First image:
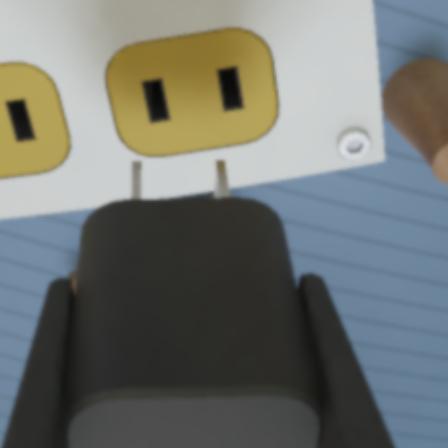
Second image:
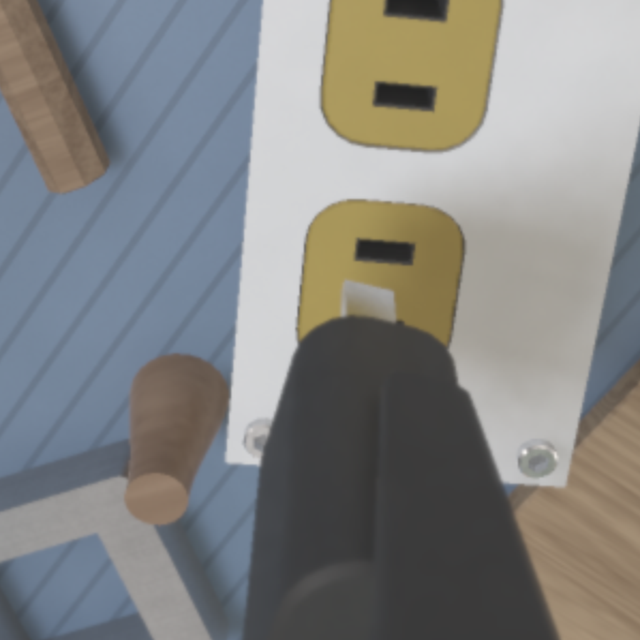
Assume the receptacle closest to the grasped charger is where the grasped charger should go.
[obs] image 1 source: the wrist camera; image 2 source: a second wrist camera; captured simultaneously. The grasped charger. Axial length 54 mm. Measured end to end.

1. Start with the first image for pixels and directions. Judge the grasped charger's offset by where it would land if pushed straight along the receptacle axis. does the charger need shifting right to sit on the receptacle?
yes

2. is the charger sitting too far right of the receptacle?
no

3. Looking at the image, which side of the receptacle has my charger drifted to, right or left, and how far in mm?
Left, 3 mm

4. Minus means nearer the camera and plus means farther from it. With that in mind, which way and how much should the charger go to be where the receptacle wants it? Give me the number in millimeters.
-5 mm

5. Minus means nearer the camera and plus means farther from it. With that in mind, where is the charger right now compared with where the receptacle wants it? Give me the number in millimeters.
+5 mm

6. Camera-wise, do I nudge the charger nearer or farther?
nearer

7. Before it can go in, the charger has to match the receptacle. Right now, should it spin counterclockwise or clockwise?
counterclockwise

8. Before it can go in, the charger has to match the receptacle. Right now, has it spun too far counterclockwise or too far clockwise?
clockwise

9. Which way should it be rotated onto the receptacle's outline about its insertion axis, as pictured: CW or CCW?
CCW
